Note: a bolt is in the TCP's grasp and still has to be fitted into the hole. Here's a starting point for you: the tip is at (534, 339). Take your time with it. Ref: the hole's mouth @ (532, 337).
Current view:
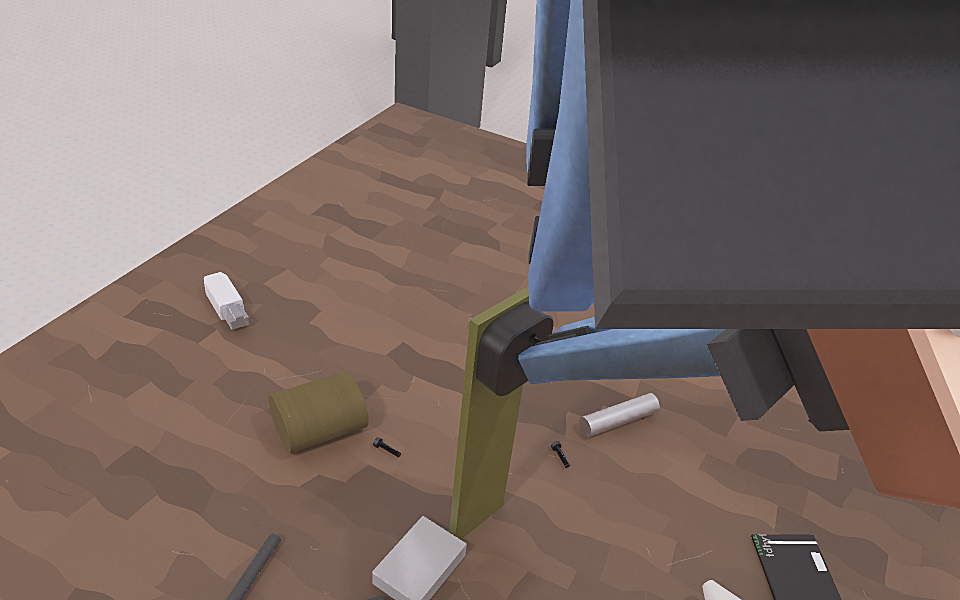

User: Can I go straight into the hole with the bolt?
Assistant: Yes. It's lined up and straight, so slide it straight in.
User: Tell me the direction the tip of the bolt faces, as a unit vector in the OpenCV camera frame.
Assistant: [-0.70, -0.49, 0.52]
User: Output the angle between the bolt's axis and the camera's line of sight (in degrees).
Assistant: 63°
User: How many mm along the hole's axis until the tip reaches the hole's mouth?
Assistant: 1.1 mm
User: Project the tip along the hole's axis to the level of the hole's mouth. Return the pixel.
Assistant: (532, 338)
